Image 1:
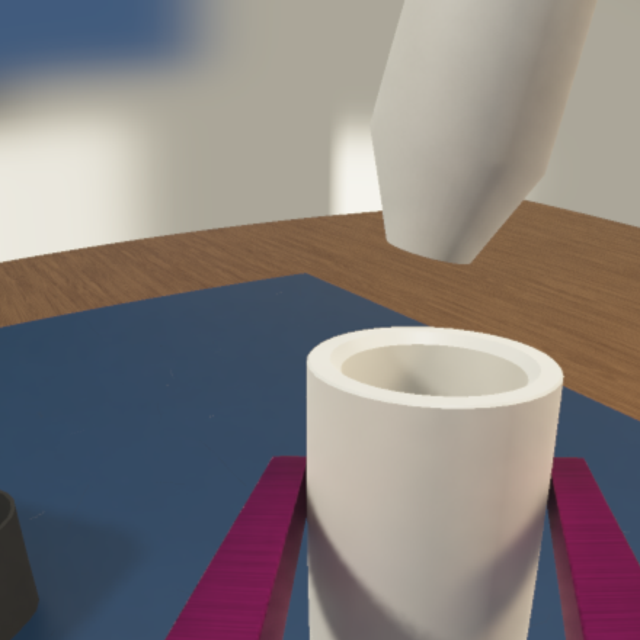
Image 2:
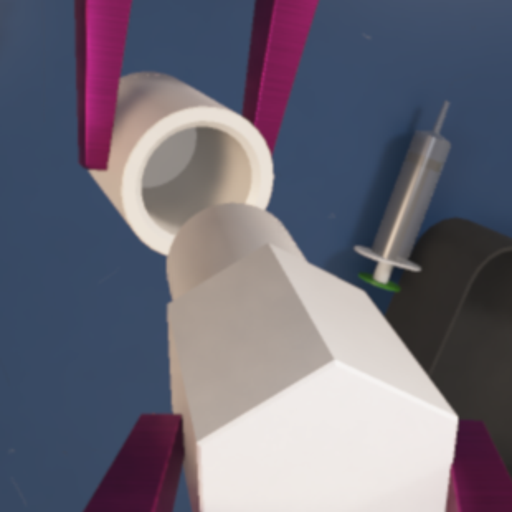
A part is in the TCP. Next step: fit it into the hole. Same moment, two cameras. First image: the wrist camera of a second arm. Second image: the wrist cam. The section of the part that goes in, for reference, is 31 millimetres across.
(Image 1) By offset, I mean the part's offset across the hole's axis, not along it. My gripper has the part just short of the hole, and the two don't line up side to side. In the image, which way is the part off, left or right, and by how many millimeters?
Left, 2.4 mm
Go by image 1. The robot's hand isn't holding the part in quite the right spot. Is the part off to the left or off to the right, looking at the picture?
It's off to the left.
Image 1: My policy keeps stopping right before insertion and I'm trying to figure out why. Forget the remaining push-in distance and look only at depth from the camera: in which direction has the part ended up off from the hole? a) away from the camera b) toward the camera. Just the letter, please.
a
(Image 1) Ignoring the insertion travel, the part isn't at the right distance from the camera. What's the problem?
It's too far from the camera.
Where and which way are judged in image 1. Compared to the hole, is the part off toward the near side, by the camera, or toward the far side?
Toward the far side, 9.9 mm.
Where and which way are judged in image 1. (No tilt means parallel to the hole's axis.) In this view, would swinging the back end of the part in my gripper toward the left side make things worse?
No
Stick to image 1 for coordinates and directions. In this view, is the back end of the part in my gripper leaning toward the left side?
No
